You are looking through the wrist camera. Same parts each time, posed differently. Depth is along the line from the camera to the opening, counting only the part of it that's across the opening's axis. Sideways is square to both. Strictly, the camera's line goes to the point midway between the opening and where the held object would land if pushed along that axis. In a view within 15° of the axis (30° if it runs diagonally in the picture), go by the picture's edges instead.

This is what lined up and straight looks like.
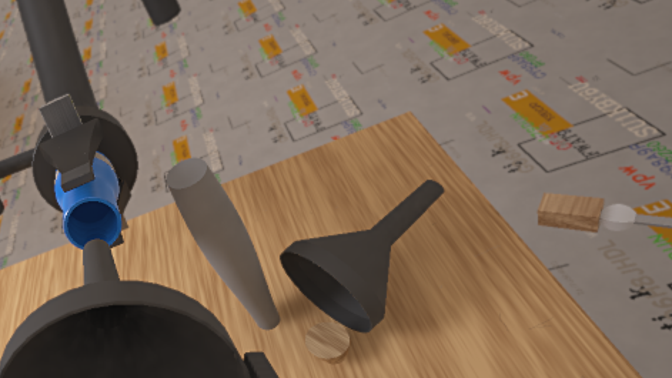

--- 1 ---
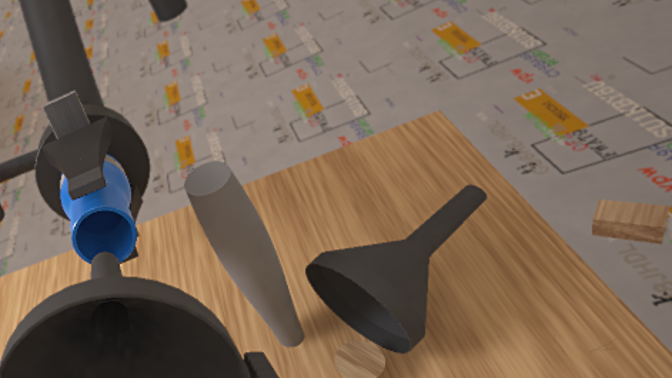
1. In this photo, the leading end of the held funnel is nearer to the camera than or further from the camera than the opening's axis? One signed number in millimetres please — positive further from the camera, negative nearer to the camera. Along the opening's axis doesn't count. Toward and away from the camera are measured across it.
10.6
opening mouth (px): (104, 237)

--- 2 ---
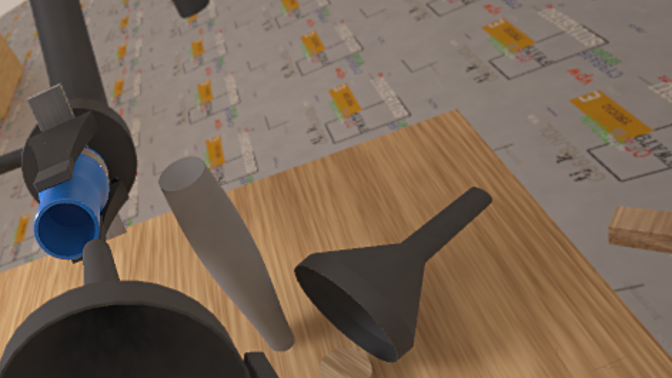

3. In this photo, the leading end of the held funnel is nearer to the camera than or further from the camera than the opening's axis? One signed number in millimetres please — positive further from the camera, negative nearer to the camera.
7.6
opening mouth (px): (66, 230)

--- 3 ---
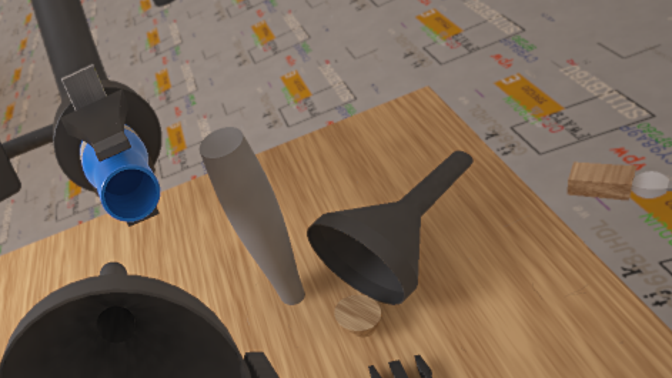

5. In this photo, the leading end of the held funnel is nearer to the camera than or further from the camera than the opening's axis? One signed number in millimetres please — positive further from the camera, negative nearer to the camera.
20.4
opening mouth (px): (130, 194)

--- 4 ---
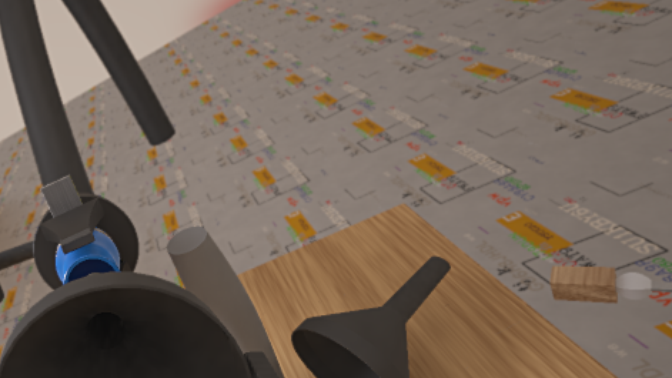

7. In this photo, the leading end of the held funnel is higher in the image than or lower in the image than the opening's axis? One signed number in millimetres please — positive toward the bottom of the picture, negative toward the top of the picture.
-4.0
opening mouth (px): (93, 284)

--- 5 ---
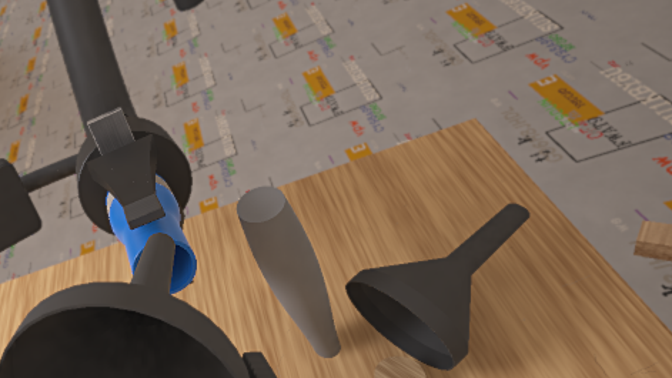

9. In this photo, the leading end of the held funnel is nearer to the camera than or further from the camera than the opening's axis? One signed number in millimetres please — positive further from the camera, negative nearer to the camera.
-13.7
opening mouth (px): (164, 268)
